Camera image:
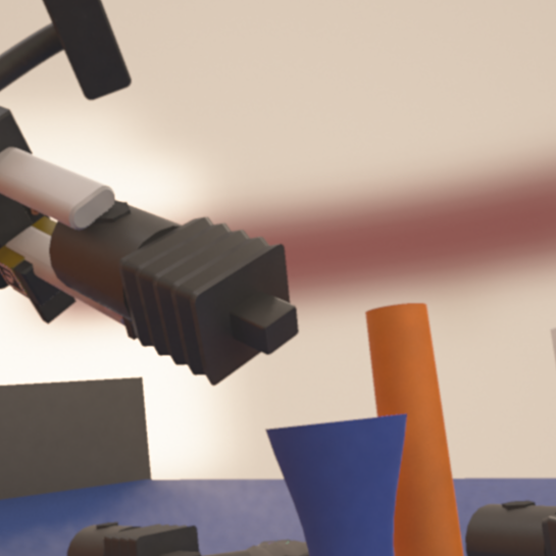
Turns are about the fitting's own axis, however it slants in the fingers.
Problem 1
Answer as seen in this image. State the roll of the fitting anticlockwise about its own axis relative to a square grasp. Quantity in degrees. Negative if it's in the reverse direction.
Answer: -11.8

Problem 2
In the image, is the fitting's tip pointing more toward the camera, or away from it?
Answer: Toward
